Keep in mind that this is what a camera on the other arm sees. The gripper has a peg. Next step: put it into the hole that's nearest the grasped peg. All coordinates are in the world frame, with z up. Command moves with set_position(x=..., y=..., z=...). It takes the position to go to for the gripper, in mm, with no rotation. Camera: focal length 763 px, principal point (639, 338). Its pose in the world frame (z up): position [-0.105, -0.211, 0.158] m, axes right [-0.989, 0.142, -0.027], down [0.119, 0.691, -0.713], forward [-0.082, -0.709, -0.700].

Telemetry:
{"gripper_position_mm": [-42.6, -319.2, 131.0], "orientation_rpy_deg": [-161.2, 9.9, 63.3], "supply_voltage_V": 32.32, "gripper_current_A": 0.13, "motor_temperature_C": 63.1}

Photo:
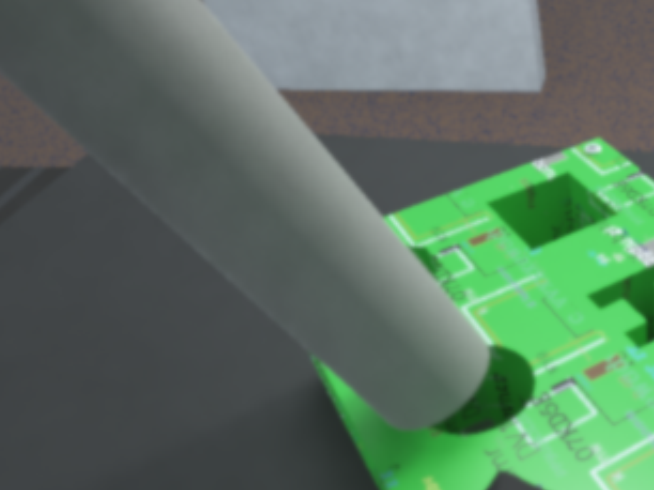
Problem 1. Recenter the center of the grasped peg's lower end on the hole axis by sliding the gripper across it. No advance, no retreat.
set_position(x=-49.6, y=-320.3, z=131.0)
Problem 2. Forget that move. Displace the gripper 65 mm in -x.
set_position(x=-107.6, y=-319.2, z=131.0)
